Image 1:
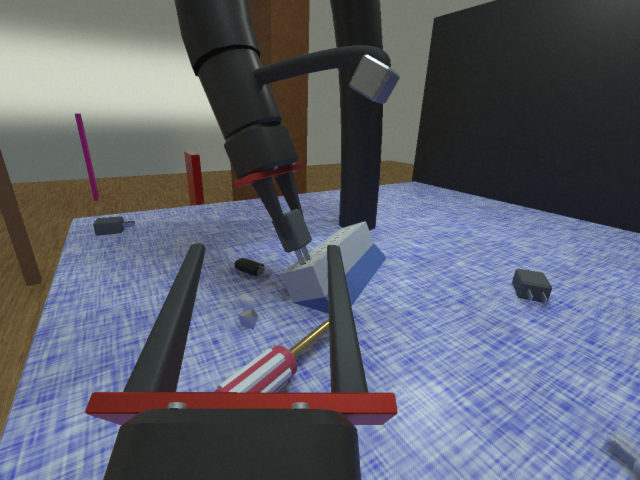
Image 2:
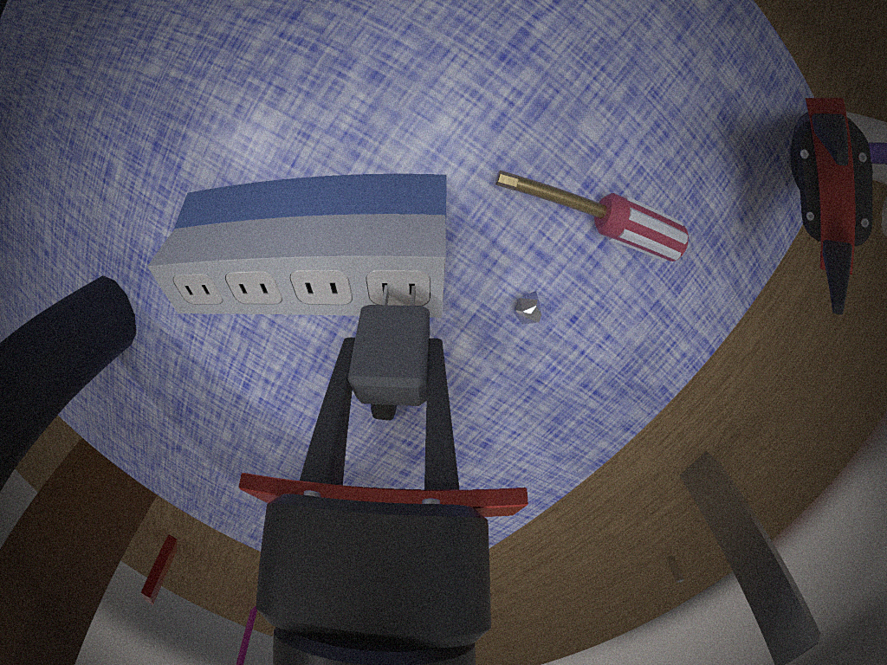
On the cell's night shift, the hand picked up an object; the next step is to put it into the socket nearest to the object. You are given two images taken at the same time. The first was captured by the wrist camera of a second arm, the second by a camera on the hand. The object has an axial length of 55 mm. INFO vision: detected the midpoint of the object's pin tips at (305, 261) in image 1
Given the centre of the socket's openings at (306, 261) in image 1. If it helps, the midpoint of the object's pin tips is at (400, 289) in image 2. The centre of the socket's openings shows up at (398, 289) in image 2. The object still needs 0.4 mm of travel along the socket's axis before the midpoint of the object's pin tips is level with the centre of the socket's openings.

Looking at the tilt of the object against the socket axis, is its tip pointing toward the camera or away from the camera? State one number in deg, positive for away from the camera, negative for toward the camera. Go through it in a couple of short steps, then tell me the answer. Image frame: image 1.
If it were straight, the object would be seen about 78° from end-on
It's seen about 80° from end-on
Its back end leans 80 - 78 = 2° away from the camera, so its tip points toward the camera
Answer: -2
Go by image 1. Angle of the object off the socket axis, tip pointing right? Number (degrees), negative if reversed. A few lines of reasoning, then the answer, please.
Tip at (305, 261)
50 mm back along its center line: (286, 217)
If it were straight, that would be at (287, 217)
The difference has a component of 1.0 px left
At about 0.97 px/mm, that's 1.0 / 0.97 = 1.0 mm
Its back end leans asin(1.0 / 50) = 1° that way, so its tip points right
Answer: 1
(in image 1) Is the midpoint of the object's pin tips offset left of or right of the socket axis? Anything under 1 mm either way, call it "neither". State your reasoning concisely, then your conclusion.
Tip at (305, 261), socket at (306, 261)
Gap along the axis ≈ 0.4 mm
Pushed straight in, it lands at (305, 262)
Its miss has a component of 0.3 px left
Scale that way ≈ 0.95 px/mm
Offset = 0.3 / 0.95 = 0.3 mm
Answer: neither
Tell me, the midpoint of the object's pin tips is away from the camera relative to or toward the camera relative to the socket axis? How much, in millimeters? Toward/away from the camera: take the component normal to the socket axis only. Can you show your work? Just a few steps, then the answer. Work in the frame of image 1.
Image 1: tip at (305, 261), socket at (306, 261)
Image 2: tip at (400, 289), socket at (398, 289)
Let g be the gap along the axis, d the offset away from image 1's camera, and s the offset to the right in image 1
s ≈ -0.3 mm
In image 1 it looks 0.2 mm out along the axis: 0.98 g + 0.2 d = 0.2
In image 2 it looks 0.9 mm across the axis (right is positive): -0.74 d - 0.68 s = 0.9
Solving: g = 0.4 mm, d = -0.9 mm
Answer: Toward, 0.9 mm
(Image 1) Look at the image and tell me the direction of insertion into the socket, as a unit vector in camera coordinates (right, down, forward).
[0.36, 0.92, 0.15]
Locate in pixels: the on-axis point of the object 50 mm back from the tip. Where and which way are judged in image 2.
(389, 385)
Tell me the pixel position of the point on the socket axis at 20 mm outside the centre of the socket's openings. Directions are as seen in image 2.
(394, 322)
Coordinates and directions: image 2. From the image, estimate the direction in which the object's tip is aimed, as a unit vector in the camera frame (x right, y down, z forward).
[0.02, -0.81, 0.58]
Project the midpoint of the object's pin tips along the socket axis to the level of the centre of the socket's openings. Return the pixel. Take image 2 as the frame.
(400, 288)
